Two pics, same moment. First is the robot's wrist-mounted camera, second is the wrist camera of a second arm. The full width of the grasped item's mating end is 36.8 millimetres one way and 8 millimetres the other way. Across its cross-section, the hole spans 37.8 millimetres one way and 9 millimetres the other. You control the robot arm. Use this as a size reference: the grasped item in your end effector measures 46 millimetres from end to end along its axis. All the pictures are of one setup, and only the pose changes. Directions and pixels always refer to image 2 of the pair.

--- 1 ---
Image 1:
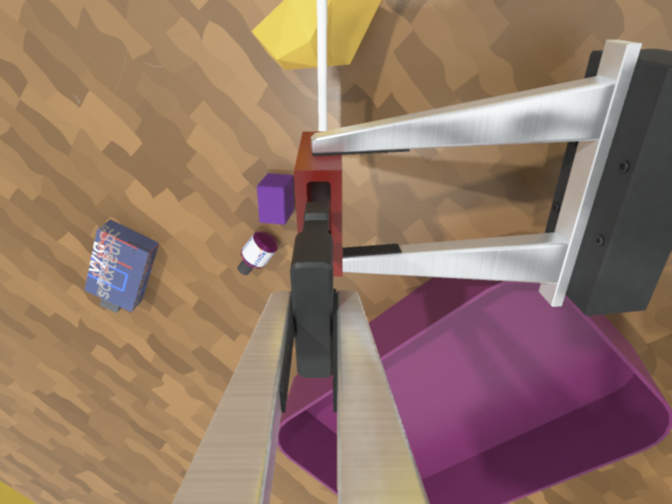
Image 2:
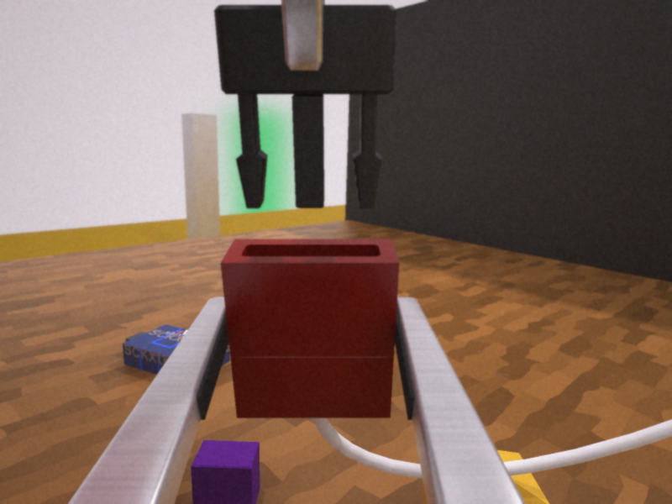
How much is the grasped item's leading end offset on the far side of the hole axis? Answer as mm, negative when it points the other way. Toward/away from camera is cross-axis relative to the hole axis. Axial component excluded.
0
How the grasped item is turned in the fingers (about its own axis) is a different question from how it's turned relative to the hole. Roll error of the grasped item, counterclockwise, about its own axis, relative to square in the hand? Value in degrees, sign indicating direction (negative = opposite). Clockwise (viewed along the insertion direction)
0
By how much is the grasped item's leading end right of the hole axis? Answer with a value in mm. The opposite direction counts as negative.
0
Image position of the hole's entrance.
[311, 250]
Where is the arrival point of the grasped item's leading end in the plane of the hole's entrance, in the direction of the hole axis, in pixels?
[311, 250]
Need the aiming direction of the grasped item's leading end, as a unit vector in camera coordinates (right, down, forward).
[0.00, 0.93, 0.38]

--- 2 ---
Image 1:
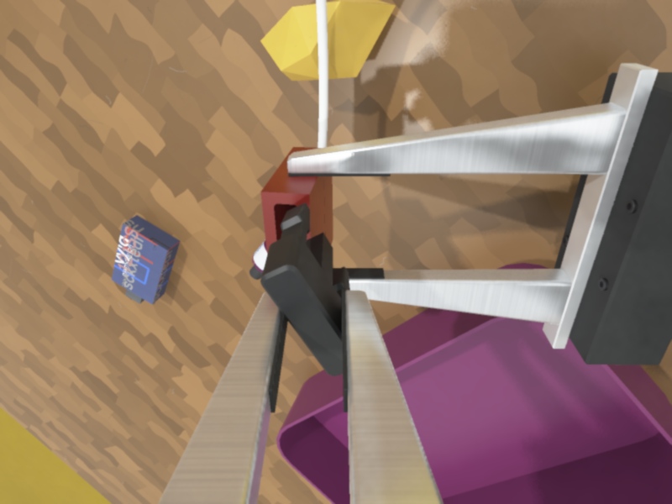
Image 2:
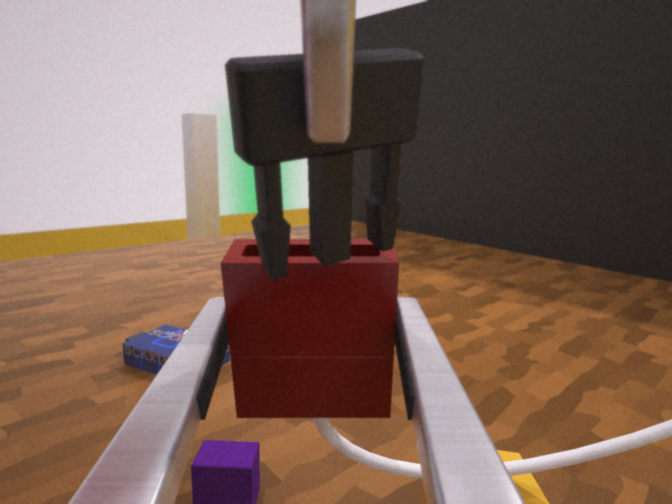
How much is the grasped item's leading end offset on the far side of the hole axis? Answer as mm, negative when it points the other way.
-12
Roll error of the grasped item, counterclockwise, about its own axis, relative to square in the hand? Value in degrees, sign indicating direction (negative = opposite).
+27
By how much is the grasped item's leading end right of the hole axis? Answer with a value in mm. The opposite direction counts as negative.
+5
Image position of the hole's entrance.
[311, 250]
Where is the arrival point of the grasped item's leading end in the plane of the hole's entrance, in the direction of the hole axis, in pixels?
[329, 268]
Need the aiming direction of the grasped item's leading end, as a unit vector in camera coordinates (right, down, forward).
[-0.01, 0.86, 0.51]

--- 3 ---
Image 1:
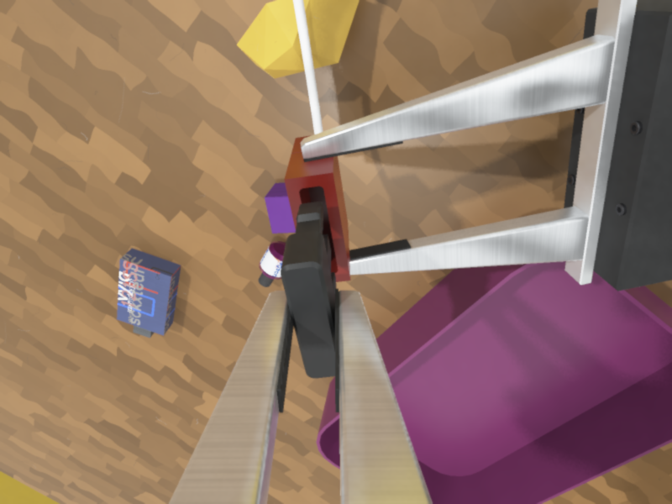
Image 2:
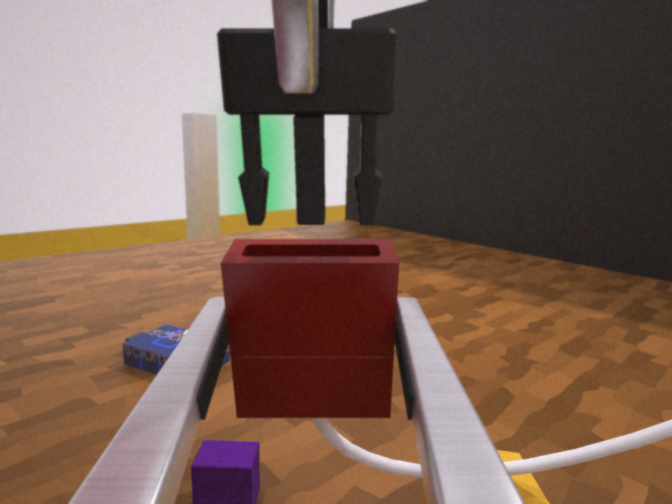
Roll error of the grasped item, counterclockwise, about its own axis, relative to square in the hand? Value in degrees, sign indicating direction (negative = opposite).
+8
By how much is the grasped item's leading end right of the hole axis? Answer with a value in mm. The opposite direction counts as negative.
0
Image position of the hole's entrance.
[311, 250]
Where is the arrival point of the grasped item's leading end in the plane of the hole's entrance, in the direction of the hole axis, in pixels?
[312, 250]
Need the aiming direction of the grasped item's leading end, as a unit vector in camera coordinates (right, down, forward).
[0.00, 0.93, 0.38]
